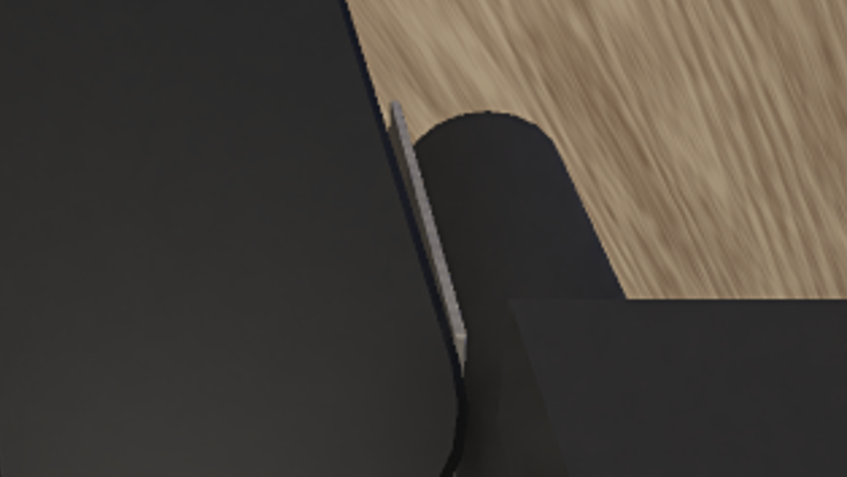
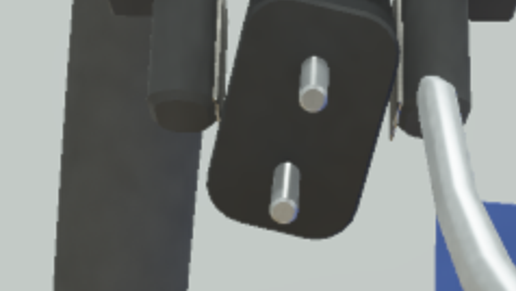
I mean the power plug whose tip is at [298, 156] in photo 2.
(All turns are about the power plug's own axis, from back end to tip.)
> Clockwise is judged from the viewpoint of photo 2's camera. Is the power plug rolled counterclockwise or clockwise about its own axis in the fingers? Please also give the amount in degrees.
clockwise, 13 deg
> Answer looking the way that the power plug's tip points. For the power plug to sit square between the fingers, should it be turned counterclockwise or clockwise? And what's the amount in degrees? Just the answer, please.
clockwise, 13 deg
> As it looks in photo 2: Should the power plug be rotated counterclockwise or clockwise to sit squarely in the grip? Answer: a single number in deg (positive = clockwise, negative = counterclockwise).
-13
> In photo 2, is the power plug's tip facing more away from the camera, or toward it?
toward
